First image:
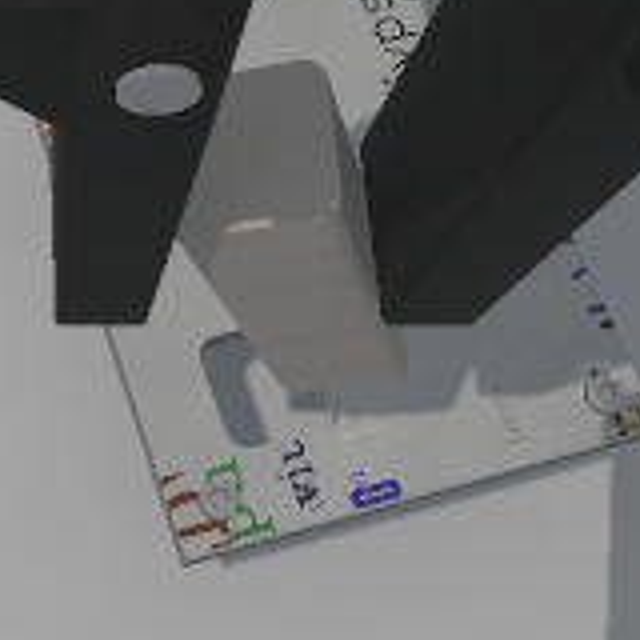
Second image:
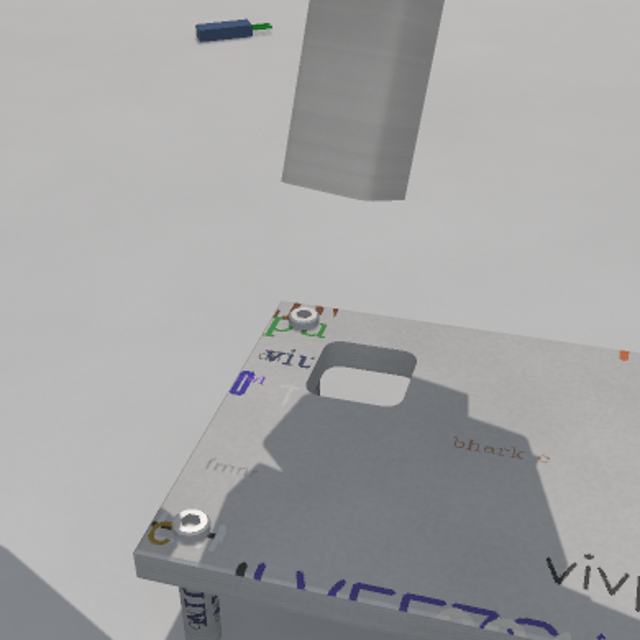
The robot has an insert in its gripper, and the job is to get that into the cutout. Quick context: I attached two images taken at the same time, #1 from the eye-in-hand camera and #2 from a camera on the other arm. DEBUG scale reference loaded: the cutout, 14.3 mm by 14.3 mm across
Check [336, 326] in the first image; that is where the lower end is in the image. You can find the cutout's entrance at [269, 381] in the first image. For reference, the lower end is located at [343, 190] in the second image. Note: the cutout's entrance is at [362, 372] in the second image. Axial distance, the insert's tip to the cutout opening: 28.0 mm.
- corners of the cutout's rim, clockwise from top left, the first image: [193, 341], [304, 312], [347, 422], [233, 453]
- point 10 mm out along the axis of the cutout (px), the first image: [286, 354]
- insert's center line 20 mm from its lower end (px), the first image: [303, 261]
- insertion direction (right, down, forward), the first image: [0.00, 0.42, 0.91]
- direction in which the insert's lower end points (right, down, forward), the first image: [0.37, 0.37, 0.85]
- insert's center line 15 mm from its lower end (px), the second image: [366, 66]
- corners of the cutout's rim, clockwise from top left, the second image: [327, 339], [420, 353], [399, 409], [301, 392]
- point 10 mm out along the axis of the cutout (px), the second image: [364, 313]
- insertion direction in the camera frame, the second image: [0.02, 0.75, 0.66]
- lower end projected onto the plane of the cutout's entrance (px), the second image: [340, 369]
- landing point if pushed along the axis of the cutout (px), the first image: [280, 406]
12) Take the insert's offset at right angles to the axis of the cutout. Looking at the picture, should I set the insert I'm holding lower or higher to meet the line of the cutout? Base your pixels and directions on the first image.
higher
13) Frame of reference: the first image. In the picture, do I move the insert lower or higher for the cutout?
Move it higher in the picture.
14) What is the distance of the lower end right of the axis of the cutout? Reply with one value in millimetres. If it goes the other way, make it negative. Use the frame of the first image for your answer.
1.0
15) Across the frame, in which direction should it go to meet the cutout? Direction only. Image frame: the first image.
left
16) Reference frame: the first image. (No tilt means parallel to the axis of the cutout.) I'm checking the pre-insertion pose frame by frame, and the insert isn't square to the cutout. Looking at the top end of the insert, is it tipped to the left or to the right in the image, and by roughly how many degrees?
To the left, about 22°
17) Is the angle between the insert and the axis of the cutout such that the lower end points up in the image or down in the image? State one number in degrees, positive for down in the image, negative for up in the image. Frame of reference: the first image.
-1
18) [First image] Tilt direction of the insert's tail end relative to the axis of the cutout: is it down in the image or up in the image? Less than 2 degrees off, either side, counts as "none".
none
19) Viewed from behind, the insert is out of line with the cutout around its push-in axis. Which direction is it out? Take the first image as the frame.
Clockwise
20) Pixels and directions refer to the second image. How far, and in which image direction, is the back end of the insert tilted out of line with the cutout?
9° to the right
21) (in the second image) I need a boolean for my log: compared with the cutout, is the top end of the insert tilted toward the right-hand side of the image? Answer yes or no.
yes
